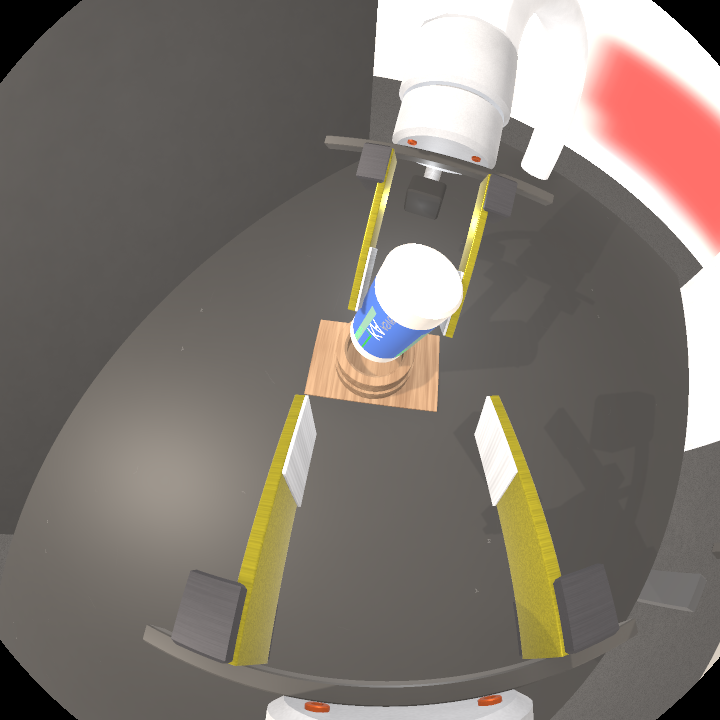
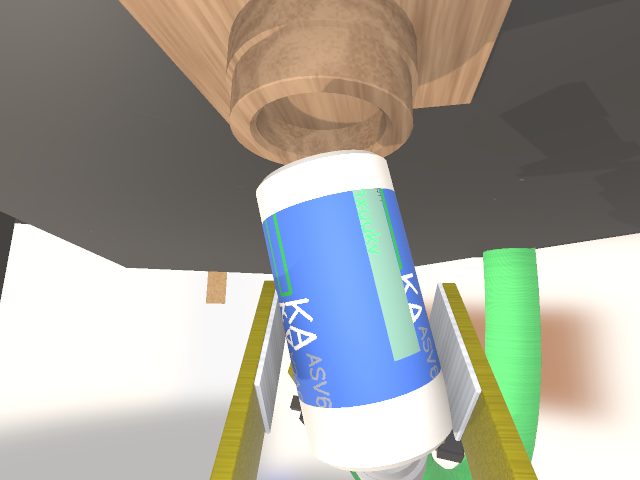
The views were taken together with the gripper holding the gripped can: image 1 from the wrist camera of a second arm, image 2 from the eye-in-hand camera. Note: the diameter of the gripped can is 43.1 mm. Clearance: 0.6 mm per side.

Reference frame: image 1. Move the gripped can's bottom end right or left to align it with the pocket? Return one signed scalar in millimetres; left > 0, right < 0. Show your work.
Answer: Leading end at [378, 334], pocket at [375, 347]
Gap along the axis ≈ 16.1 mm
Pushed straight in, it lands at [377, 344]
Its miss has a component of 0.6 px right
Scale that way ≈ 1.3 px/mm
Offset = 0.6 / 1.3 = 0.5 mm
=> 0.5
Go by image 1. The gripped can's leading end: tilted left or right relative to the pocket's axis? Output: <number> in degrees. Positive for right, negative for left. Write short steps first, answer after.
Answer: Leading end at [378, 334]
50 mm back along its center line: [404, 304]
If it were straight, that would be at [385, 292]
The difference has a component of 19.9 px right
At about 1.76 px/mm, that's 19.9 / 1.76 = 11.3 mm
Its back end leans asin(11.3 / 50) = 13° that way, so its leading end points left
=> -13
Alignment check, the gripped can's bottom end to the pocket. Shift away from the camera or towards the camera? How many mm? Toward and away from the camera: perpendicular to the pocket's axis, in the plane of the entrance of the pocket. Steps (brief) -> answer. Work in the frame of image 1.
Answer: Image 1: leading end at [378, 334], pocket at [375, 347]
Image 2: leading end at [320, 176], pocket at [321, 135]
Let g be the gap along the axis, d the offset away from image 1's camera, and s the offset to the right in image 1
s ≈ 0.5 mm
In image 1 it looks 9.9 mm out along the axis: 0.44 g + 0.9 d = 9.9
In image 2 it looks 12.8 mm out along the axis: 0.89 g - 0.46 d - 0.08 s = 12.8
Solving: g = 16.1 mm, d = 3.2 mm
=> towards, 3.2 mm
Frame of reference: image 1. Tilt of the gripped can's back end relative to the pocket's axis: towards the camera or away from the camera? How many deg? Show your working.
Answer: Leading end at [378, 334]
50 mm back along its center line: [404, 304]
If it were straight, that would be at [385, 292]
The difference has a component of 6.6 px towards the camera
At about 1.4 px/mm, that's 6.6 / 1.4 = 4.7 mm
Its back end leans asin(4.7 / 50) = 5° that way, so its leading end points away from the camera
=> towards, 5 degrees
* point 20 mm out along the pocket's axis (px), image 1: [377, 335]
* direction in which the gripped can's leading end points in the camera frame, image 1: [-0.25, 0.26, 0.93]
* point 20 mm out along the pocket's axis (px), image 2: [320, 190]
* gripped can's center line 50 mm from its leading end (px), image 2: [356, 329]
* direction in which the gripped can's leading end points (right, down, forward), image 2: [-0.22, -0.97, 0.12]
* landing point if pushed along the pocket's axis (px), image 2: [321, 130]
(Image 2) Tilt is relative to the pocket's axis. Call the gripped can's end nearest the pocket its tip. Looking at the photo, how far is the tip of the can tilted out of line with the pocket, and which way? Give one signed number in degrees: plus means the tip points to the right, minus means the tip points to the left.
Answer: -14°
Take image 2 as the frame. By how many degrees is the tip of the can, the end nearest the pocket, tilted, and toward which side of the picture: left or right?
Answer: 14° to the left
